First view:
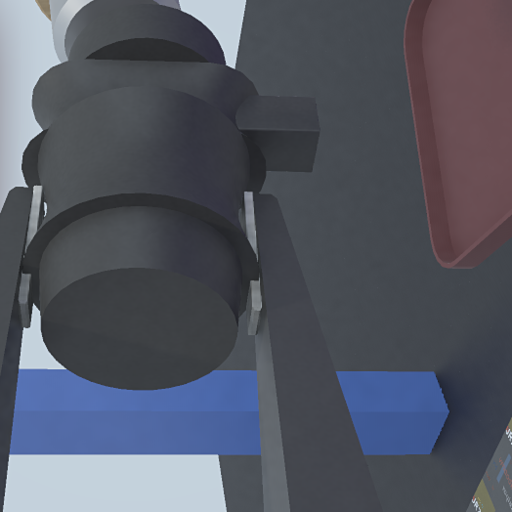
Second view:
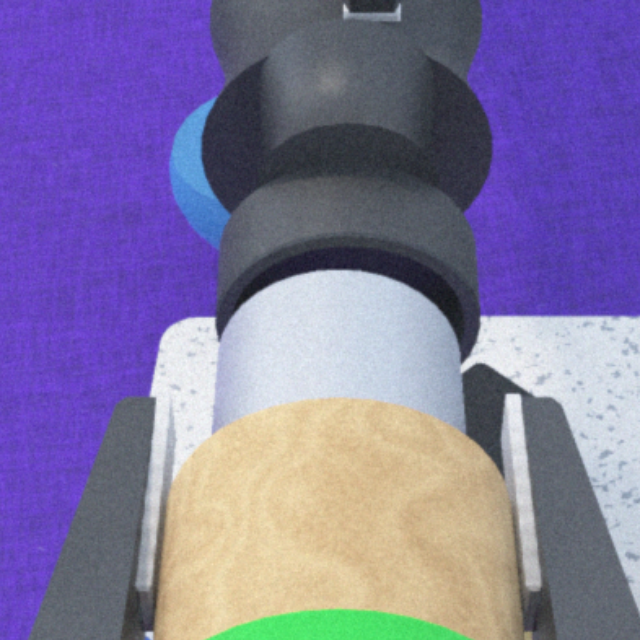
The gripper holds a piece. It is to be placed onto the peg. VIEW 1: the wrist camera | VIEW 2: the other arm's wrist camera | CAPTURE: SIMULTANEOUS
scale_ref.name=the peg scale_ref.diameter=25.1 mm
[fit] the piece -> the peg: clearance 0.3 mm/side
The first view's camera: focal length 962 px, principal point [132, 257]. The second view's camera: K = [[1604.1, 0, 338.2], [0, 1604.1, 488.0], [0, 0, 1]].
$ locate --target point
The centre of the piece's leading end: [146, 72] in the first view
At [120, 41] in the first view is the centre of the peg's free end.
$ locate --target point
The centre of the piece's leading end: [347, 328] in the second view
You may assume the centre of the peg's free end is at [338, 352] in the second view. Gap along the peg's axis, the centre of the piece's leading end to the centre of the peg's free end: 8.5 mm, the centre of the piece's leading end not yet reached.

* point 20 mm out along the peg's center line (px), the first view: [132, 108]
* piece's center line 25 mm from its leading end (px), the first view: [144, 162]
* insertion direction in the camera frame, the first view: [-0.11, -0.73, 0.67]
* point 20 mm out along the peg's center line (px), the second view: [338, 234]
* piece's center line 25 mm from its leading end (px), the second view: [346, 169]
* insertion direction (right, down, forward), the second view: [0.00, 0.72, -0.69]
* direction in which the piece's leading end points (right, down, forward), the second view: [0.00, 0.81, -0.58]
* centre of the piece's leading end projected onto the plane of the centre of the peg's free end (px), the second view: [348, 380]
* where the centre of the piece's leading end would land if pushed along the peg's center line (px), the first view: [141, 45]
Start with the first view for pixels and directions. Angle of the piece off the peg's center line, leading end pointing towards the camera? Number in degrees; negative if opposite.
-1.5
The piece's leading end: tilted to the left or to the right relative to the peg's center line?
right
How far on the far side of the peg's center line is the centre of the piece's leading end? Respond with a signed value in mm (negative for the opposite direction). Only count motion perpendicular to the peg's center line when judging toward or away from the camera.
1.7
